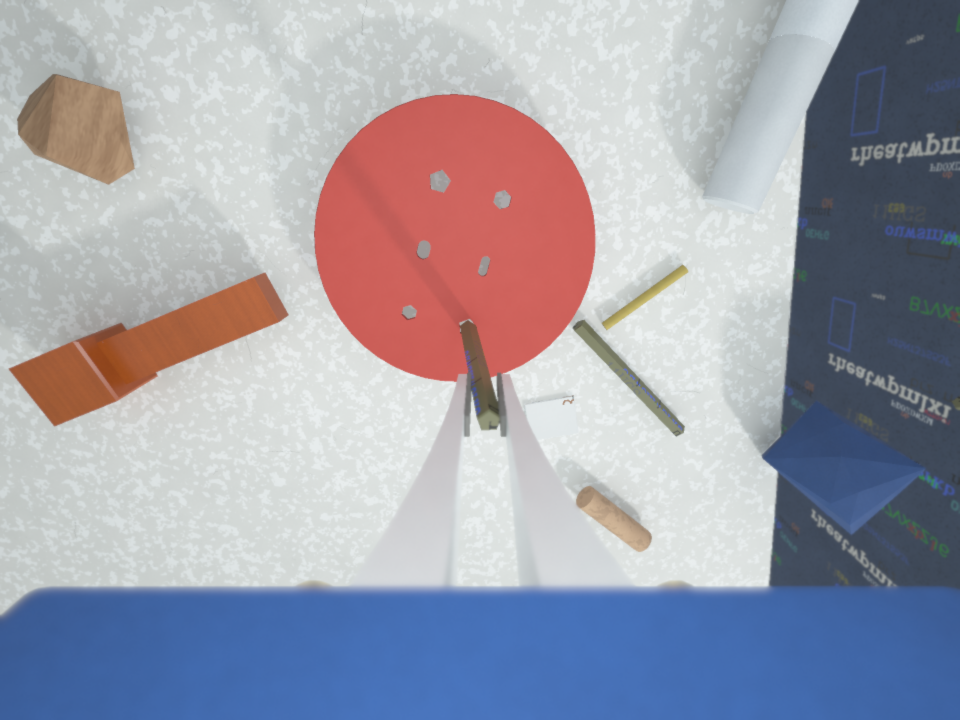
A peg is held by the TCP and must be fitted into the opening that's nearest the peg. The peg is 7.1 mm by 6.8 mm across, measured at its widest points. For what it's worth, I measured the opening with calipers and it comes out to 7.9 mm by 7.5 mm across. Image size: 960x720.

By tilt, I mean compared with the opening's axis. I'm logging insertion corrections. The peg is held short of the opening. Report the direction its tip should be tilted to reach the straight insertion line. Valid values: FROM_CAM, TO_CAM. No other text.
FROM_CAM
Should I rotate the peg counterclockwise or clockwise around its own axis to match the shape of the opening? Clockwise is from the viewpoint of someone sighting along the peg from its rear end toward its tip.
clockwise
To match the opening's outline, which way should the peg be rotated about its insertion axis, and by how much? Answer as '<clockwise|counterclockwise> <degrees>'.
clockwise 15
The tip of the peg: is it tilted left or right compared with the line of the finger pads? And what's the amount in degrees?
6° left
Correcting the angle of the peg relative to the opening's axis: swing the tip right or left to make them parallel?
right
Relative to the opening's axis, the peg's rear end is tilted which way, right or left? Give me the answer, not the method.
right
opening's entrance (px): (467, 327)
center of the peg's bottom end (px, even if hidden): (467, 327)
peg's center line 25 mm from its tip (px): (472, 348)
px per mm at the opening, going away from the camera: 2.2
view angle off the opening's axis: 16°
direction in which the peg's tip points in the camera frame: [-0.10, -0.39, 0.92]
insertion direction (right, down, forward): [-0.03, -0.34, 0.94]
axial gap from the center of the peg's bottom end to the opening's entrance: 0 mm
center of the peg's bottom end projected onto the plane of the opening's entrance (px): (467, 327)
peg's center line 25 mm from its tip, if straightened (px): (468, 345)
